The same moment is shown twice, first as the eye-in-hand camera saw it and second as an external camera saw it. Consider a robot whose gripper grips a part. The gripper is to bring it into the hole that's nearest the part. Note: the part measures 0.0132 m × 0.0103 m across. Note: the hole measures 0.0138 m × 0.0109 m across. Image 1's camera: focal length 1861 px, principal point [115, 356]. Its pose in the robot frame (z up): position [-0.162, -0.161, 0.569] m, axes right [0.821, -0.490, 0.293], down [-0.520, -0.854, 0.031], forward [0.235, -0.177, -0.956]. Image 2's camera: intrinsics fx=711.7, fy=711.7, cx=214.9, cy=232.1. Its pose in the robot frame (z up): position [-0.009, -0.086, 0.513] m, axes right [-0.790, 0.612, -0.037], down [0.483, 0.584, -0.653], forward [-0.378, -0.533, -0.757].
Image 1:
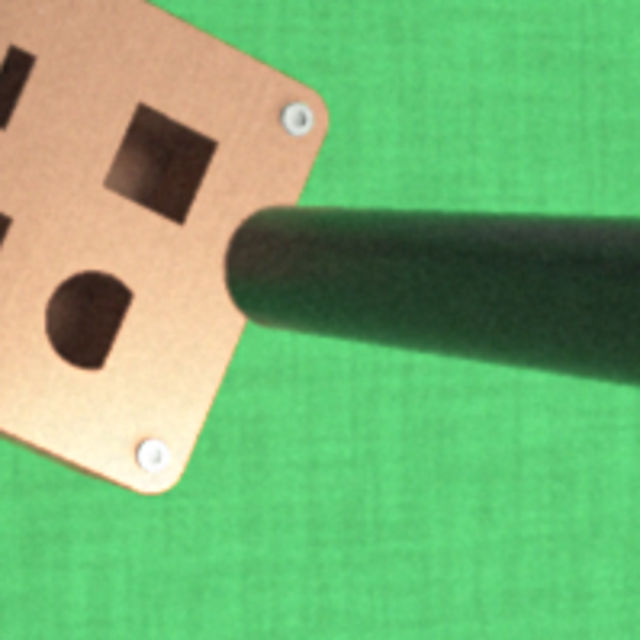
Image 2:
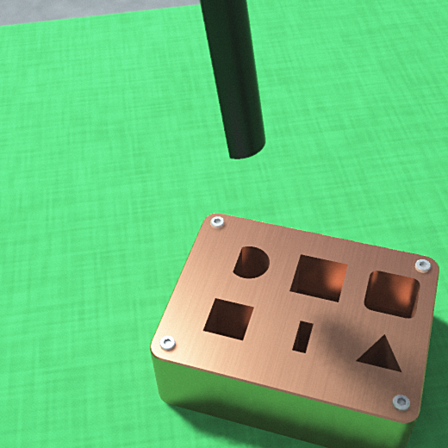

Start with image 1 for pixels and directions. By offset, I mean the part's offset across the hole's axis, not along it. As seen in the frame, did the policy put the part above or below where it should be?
Above
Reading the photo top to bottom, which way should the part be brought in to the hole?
Toward the bottom
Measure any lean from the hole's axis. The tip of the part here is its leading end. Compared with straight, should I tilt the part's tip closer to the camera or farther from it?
Farther from the camera.
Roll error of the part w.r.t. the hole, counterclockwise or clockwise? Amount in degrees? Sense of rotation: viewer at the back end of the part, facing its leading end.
24° counterclockwise
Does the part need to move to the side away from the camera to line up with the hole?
No
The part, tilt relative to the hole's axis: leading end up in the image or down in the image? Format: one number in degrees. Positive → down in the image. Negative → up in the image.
-4
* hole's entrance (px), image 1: [93, 320]
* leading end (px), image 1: [278, 267]
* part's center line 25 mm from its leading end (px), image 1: [406, 279]
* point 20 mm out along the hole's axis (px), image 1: [137, 322]
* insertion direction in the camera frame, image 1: [-0.29, -0.03, 0.96]
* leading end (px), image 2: [241, 142]
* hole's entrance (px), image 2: [249, 262]
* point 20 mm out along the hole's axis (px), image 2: [249, 222]
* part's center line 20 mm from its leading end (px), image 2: [230, 79]
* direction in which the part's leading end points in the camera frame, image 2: [0.16, 0.68, 0.72]
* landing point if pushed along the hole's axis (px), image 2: [242, 278]
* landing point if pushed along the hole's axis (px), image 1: [114, 273]
